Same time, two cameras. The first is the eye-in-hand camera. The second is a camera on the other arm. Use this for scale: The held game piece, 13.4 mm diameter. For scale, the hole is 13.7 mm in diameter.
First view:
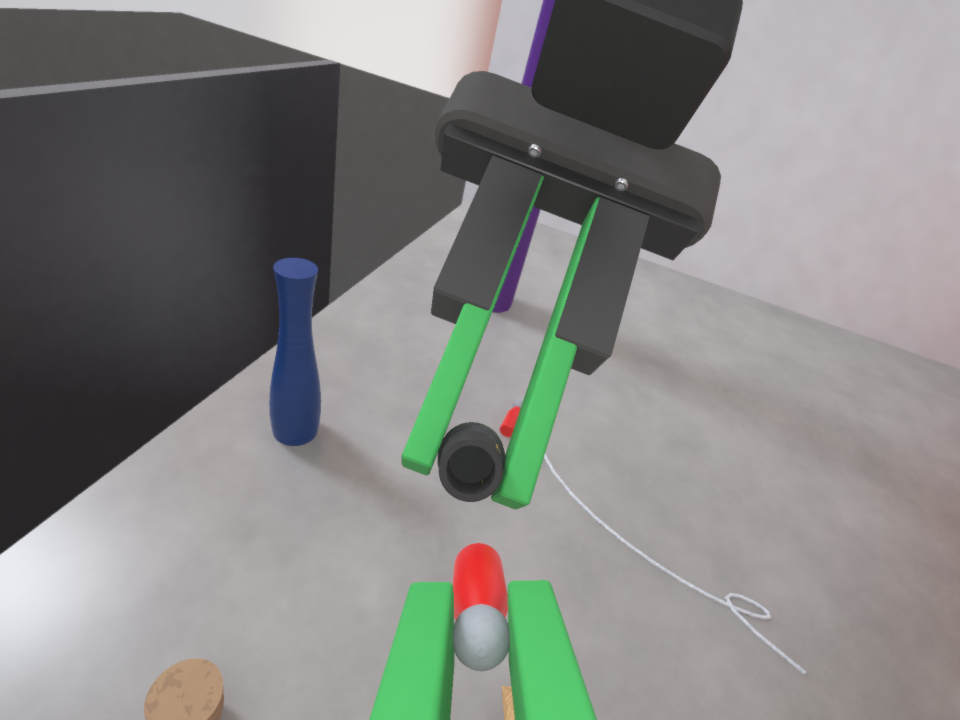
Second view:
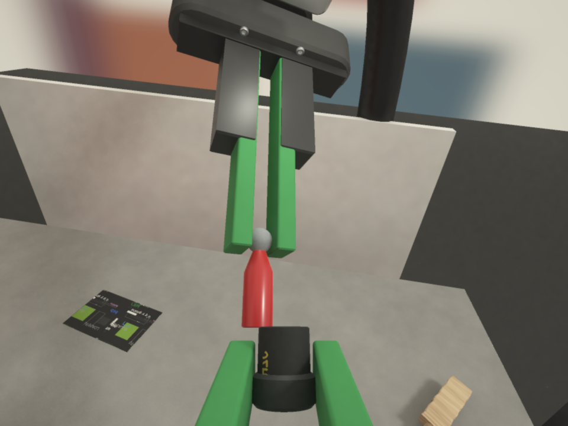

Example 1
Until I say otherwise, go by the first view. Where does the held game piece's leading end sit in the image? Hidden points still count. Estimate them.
[478, 566]

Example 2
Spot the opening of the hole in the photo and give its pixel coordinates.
[470, 470]

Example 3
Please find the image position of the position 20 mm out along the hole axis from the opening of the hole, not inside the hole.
[469, 488]

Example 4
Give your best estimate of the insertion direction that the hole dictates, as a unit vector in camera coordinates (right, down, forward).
[-0.01, -0.01, 1.00]

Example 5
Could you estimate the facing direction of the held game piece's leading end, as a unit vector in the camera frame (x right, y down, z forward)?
[-0.02, 0.03, 1.00]

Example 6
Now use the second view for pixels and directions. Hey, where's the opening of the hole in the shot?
[283, 326]

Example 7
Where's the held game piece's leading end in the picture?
[257, 327]

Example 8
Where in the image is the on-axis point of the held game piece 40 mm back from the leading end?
[259, 237]

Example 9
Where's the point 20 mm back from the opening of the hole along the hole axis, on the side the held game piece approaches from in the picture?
[283, 270]

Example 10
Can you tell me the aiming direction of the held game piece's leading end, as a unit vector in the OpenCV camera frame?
[0.00, 0.94, -0.34]

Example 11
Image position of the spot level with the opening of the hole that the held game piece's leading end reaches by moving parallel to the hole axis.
[257, 328]

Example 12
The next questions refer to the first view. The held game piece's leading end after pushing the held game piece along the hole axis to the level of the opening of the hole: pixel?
[478, 566]

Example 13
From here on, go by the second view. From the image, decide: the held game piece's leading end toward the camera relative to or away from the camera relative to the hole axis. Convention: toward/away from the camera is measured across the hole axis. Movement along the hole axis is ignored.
away

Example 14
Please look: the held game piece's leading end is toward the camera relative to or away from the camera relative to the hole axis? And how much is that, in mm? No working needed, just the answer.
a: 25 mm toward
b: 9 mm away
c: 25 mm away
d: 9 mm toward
c

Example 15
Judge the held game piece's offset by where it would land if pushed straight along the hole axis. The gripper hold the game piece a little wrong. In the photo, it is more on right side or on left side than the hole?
Left side

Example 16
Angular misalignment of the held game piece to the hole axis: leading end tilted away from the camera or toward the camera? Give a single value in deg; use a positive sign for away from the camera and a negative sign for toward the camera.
2

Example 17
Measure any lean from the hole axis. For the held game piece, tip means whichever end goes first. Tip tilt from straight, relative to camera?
2° away from the camera.
